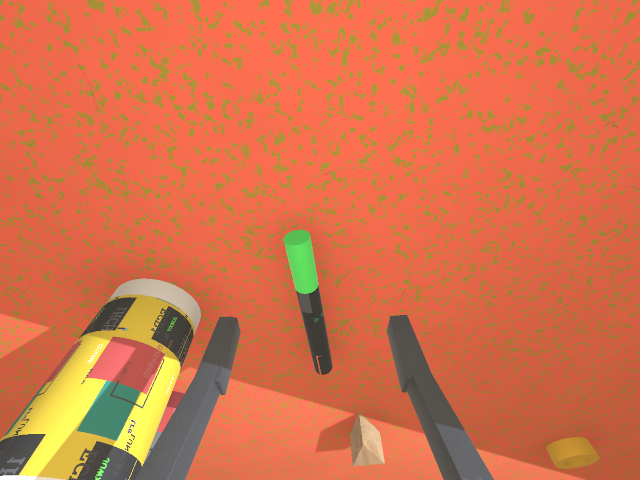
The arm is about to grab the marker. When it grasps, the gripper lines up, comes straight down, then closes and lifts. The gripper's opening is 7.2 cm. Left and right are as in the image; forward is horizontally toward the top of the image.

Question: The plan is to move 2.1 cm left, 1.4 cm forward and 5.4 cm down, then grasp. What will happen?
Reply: It's held firmly, and lifts cleanly.

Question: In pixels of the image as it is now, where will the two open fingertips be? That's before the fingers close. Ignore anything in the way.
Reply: (219, 236) and (338, 236)

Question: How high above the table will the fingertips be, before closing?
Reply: 0.6 cm
